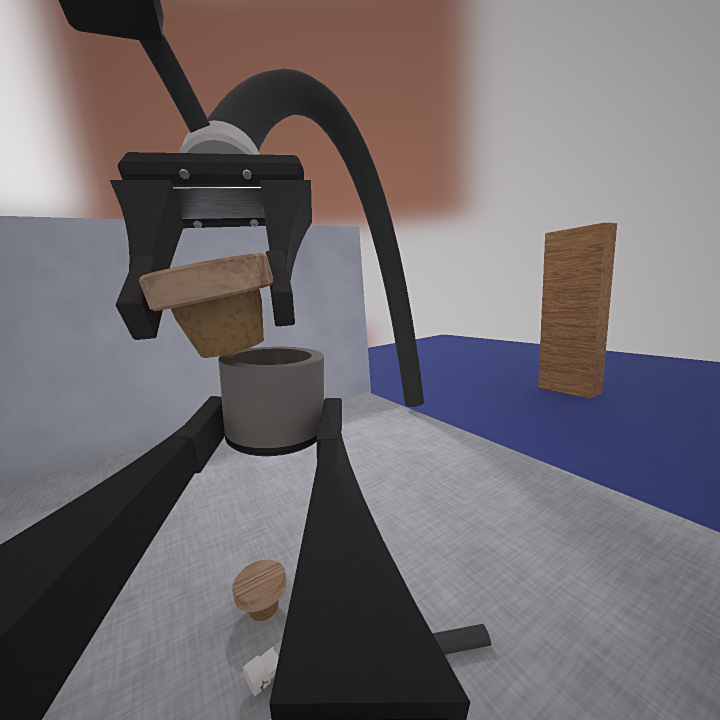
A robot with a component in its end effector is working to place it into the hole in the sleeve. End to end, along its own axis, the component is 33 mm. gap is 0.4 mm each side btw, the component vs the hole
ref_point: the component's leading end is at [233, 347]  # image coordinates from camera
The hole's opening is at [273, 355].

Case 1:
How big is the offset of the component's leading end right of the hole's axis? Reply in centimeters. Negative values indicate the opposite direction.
-1.58

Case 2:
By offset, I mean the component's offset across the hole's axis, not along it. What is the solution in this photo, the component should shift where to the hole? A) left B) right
B

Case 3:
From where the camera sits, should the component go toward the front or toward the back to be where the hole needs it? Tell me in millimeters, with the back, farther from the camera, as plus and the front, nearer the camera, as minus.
+4.1 mm

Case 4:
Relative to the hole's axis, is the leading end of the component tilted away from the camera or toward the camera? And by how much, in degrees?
Away, 0.1 deg

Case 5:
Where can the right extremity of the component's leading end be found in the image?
[263, 339]

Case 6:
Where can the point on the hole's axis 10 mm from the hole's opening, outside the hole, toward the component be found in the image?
[272, 333]

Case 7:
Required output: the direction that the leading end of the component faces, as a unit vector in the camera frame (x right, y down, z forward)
[0.20, 0.93, 0.31]

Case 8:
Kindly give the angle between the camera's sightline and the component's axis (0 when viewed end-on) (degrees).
80.4 deg

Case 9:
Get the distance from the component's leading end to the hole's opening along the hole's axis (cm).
0.51 cm

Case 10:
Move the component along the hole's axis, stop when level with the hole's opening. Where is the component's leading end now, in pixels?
[234, 359]

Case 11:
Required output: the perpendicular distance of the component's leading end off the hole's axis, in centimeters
1.63 cm
